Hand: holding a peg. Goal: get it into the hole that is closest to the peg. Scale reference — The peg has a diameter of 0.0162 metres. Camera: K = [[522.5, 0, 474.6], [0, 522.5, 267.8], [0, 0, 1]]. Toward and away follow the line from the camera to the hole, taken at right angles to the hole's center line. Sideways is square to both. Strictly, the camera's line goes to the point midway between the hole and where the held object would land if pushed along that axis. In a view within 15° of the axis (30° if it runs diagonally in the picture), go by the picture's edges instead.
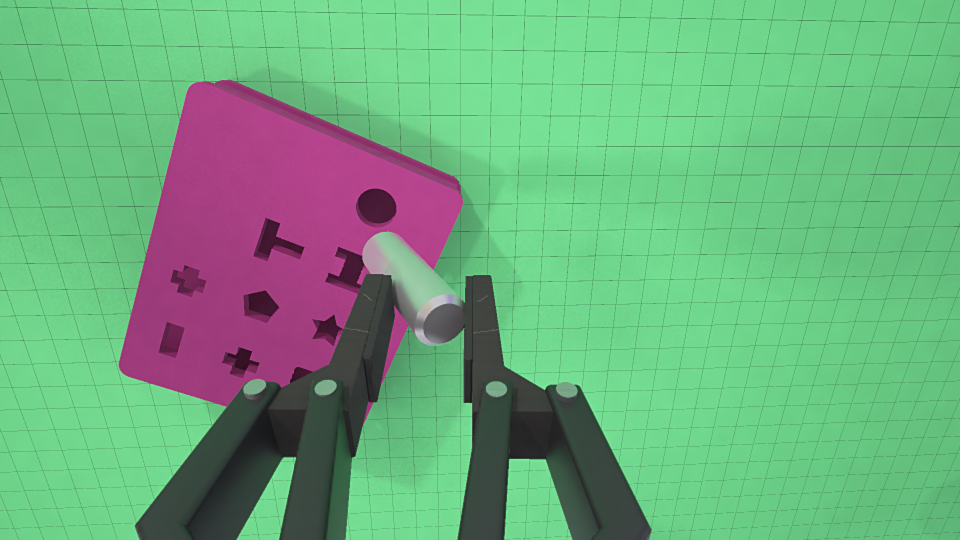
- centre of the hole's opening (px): (376, 208)
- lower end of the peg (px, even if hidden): (383, 251)
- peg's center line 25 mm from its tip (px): (407, 280)
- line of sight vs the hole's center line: 16°
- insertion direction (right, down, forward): [-0.07, -0.37, 0.93]
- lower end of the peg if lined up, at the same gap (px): (361, 242)
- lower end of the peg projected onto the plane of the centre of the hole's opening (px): (393, 215)
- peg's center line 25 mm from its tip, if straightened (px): (375, 278)
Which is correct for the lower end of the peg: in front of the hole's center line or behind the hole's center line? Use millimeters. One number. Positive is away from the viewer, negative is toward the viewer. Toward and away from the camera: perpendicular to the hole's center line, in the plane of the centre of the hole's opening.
0.4
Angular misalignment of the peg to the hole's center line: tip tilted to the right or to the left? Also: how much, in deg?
left, 23°
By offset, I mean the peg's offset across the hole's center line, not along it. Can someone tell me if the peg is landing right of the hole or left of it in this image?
It's landing right of it.
